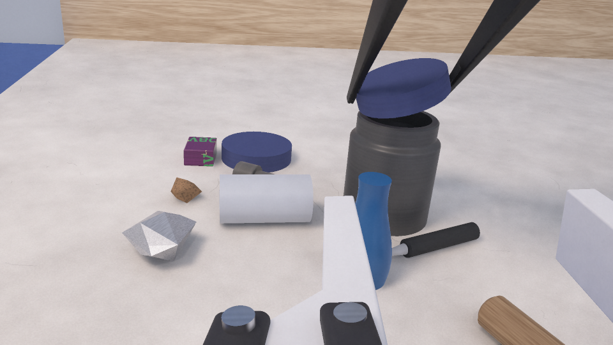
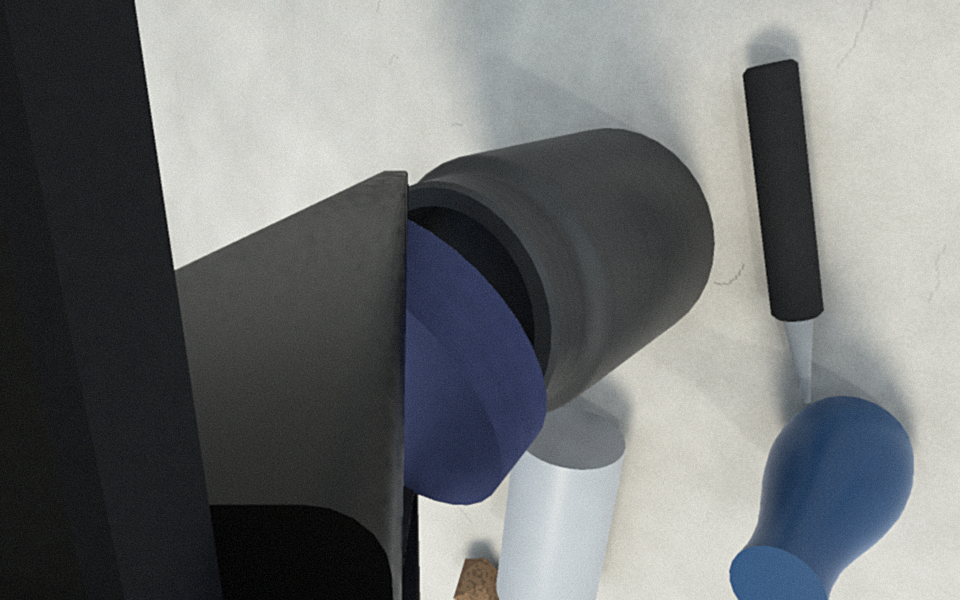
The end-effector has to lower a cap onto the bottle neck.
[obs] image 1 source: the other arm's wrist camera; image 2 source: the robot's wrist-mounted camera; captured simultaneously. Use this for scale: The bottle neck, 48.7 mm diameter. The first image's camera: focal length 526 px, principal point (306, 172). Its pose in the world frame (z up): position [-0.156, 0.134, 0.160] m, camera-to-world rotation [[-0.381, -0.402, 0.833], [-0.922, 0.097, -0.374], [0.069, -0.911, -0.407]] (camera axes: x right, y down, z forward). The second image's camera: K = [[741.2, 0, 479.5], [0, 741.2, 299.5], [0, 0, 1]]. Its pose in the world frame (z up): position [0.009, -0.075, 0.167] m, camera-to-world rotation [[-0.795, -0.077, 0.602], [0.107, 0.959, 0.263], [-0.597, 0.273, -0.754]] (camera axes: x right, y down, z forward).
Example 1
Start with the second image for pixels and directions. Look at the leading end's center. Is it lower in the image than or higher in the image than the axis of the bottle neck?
Lower
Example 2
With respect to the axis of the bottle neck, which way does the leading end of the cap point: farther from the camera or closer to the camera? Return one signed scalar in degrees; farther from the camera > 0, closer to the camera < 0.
-12
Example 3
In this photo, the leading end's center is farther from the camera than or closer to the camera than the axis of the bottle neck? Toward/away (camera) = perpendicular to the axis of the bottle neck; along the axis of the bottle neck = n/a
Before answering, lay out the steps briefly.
The second image: leading end at (414, 337), bottle neck at (445, 310)
The first image: leading end at (403, 97), bottle neck at (398, 116)
Let g be the gap along the axis, d the offset away from the second image's camera, and s the offset downward in the second image
s ≈ 2.0 mm
In the second image it looks 6.7 mm out along the axis: 0.69 g + 0.72 d - 0.01 s = 6.7
In the first image it looks 1.5 mm across the axis (right is positive): -0.85 d - 0.53 s = 1.5
Solving: g = 12.9 mm, d = -3.0 mm
Answer: Closer
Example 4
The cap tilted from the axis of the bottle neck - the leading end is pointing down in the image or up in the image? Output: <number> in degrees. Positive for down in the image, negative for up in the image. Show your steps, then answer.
Leading end at (414, 337)
10 mm back along its center line: (376, 374)
If it were straight, that would be at (374, 356)
The difference has a component of 17.7 px down in the image
At about 6.1 px/mm, that's 17.7 / 6.1 = 2.9 mm
Its tail end leans asin(2.9 / 10) = 17° that way, so its leading end points up in the image
Answer: -17
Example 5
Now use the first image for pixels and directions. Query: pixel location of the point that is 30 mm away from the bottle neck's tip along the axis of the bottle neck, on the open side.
(405, 66)
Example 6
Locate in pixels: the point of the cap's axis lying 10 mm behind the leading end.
(400, 81)
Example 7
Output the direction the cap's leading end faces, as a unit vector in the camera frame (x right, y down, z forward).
[0.28, 0.85, 0.45]
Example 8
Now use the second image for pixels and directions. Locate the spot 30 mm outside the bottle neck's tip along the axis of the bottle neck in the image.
(325, 364)
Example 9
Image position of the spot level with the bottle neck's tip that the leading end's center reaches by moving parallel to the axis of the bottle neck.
(460, 315)
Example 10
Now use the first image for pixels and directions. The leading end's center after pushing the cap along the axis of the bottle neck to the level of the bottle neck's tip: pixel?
(400, 118)
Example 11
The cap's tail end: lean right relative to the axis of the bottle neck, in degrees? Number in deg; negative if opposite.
-19
